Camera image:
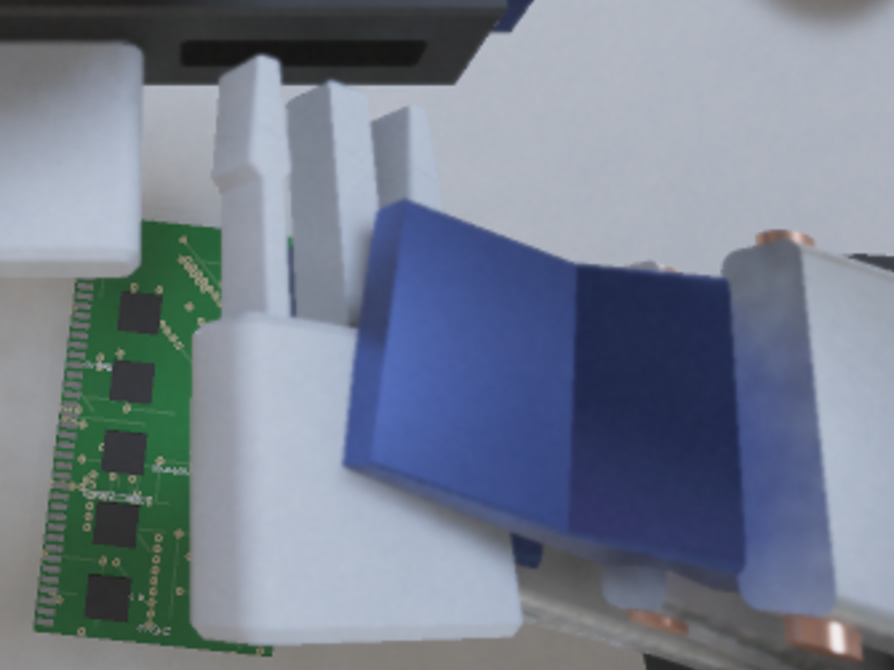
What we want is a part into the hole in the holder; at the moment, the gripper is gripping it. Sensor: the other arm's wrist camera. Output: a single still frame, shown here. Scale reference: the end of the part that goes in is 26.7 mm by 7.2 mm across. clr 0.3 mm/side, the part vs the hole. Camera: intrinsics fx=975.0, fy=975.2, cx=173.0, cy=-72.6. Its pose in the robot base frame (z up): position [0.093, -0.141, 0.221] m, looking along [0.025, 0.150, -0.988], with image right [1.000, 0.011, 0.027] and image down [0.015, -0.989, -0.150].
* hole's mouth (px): (301, 54)
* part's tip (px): (325, 94)
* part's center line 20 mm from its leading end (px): (339, 284)
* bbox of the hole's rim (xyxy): [179, 39, 430, 67]
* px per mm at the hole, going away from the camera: 3.5
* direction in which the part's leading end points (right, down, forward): [0.02, -0.84, 0.54]
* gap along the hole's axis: 4.9 mm
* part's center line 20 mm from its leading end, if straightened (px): (341, 286)
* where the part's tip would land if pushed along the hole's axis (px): (322, 53)
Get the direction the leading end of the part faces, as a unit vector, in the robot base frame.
[0.02, 0.91, -0.41]
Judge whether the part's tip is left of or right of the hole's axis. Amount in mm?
right, 2.3 mm
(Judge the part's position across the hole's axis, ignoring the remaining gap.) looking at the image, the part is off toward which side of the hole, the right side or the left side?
the right side
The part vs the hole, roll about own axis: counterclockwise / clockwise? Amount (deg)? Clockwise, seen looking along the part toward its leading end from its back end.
clockwise, 34°
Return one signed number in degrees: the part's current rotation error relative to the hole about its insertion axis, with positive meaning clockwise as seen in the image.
34
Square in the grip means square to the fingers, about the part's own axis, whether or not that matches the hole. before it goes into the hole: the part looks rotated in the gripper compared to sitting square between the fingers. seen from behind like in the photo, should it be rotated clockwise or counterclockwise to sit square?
counterclockwise
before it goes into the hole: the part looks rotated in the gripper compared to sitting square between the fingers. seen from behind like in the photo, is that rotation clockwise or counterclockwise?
clockwise
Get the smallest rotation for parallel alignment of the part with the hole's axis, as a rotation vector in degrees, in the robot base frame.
[2, 0, 1]
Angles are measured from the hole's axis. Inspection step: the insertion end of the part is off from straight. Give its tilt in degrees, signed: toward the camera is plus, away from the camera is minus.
-2°
